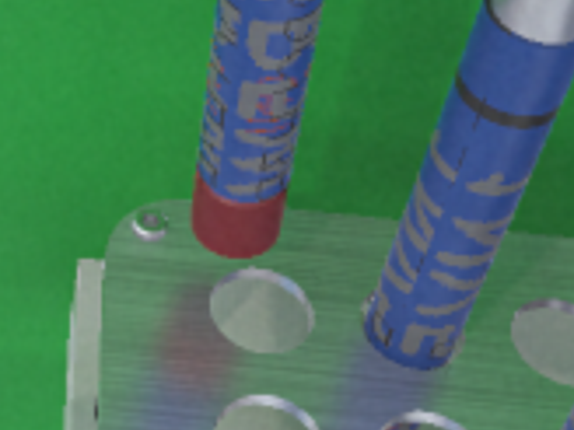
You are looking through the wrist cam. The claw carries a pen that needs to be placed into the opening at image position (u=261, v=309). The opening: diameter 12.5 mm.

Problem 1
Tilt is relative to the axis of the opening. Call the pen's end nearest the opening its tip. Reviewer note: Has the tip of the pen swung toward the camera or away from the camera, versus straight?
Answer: The tip has swung 3° away from the camera.
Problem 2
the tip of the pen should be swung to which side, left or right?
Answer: left
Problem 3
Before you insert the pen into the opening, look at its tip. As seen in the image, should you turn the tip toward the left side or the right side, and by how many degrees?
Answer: The left side, 3 degrees
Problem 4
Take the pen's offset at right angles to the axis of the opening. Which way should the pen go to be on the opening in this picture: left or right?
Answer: right
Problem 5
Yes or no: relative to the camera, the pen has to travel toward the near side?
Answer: Yes
